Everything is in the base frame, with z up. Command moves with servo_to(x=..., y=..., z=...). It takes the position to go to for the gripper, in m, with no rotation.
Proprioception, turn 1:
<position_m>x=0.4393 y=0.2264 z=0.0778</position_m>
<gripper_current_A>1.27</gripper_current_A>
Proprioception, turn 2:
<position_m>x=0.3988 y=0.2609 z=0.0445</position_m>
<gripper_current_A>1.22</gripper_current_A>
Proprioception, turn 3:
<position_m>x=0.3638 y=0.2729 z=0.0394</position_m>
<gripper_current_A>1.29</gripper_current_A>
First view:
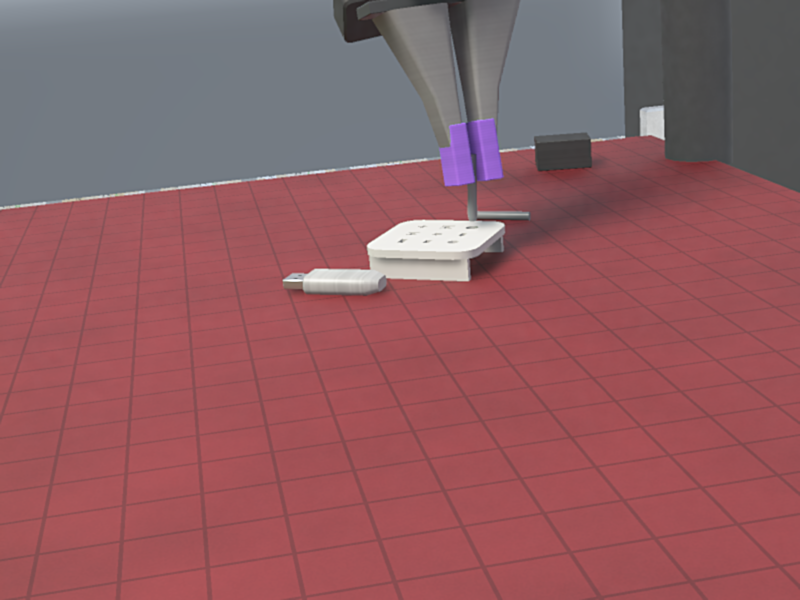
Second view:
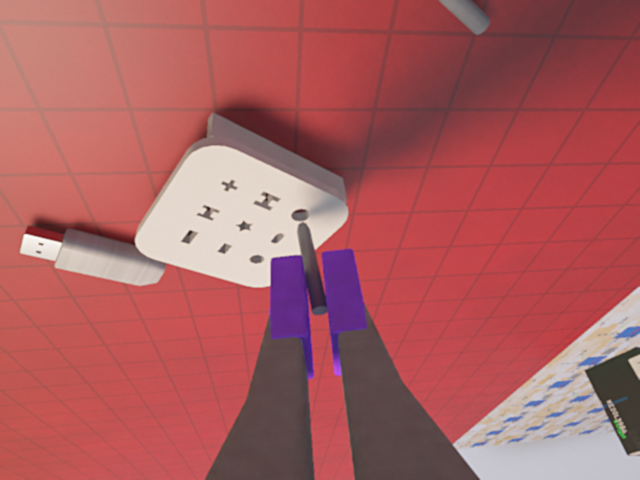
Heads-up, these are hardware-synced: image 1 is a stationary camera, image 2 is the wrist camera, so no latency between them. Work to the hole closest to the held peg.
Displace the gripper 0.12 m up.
servo_to(x=0.3638, y=0.2729, z=0.1594)

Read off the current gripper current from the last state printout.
1.29 A

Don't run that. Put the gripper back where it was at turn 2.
servo_to(x=0.3988, y=0.2609, z=0.0445)
